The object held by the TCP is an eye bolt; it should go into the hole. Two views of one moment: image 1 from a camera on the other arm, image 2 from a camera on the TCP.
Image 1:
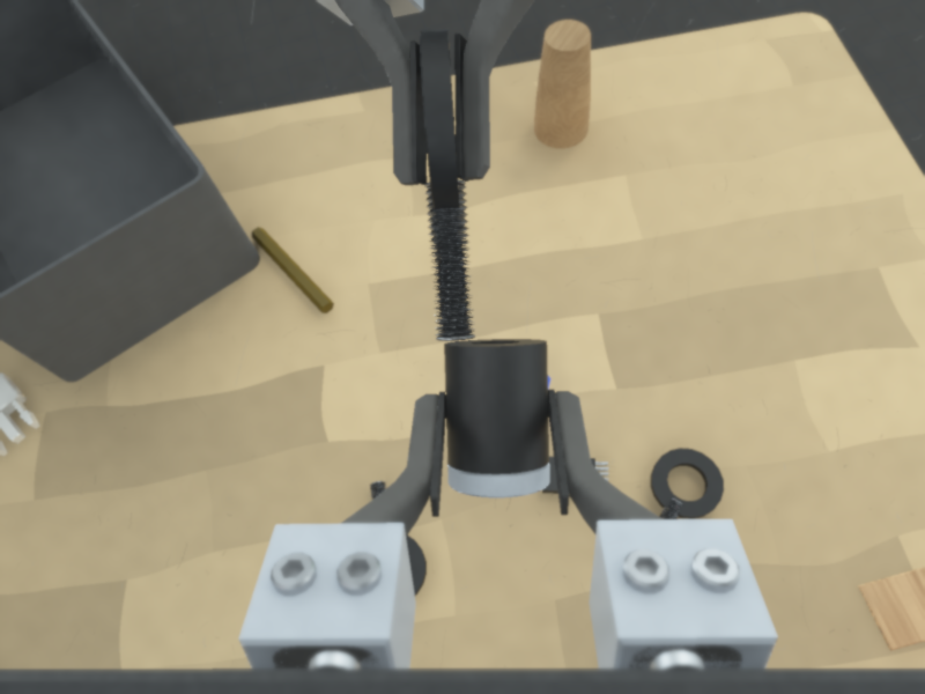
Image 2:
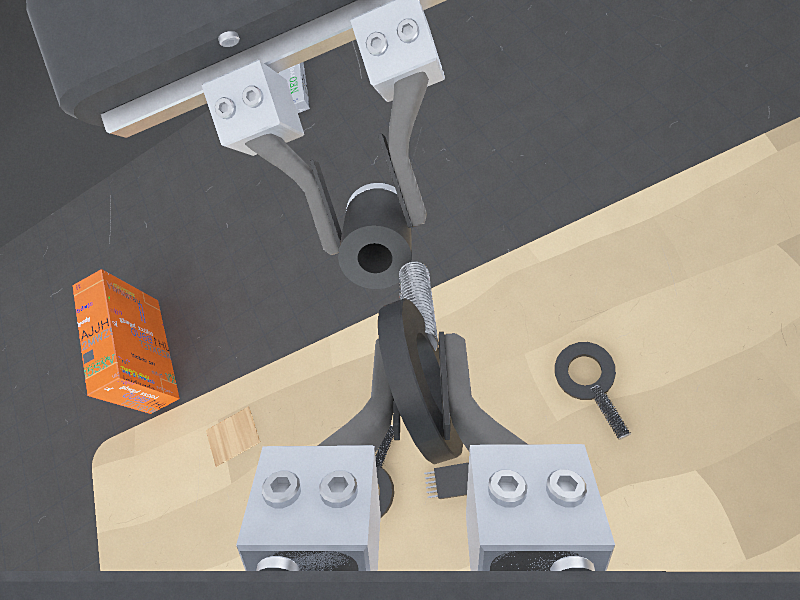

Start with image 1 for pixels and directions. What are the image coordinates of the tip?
(455, 339)
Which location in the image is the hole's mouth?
(495, 342)
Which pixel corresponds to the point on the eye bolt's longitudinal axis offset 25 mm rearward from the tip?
(446, 207)
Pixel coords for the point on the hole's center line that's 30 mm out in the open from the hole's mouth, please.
(491, 172)
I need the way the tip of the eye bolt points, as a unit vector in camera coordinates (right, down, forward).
[0.07, 0.99, 0.09]
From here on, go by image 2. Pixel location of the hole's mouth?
(375, 258)
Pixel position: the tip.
(413, 274)
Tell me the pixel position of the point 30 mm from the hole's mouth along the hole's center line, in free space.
(369, 332)
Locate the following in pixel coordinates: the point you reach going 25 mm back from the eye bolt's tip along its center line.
(418, 332)
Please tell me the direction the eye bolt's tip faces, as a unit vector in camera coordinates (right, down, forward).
[-0.02, -0.55, 0.83]
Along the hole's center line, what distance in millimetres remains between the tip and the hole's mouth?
0.3 mm
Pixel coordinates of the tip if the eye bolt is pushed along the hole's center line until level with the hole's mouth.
(413, 273)
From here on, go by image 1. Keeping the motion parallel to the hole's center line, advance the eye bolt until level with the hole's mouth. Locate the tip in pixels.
(455, 340)
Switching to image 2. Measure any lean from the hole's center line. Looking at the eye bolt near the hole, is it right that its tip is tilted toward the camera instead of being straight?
No
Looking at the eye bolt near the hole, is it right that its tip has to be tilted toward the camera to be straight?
Yes
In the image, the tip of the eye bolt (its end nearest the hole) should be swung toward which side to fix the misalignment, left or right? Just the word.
right
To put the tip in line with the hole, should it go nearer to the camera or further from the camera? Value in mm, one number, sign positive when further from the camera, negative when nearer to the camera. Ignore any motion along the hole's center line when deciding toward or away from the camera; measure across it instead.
-4.2
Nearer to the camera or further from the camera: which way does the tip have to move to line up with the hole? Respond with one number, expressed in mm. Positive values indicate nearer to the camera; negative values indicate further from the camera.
4.2
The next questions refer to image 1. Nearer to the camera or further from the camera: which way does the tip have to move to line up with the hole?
nearer
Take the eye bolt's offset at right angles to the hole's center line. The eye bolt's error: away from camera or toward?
Away from the camera.
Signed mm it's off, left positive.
7.3 mm
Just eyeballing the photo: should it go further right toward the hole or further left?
It should go further right.
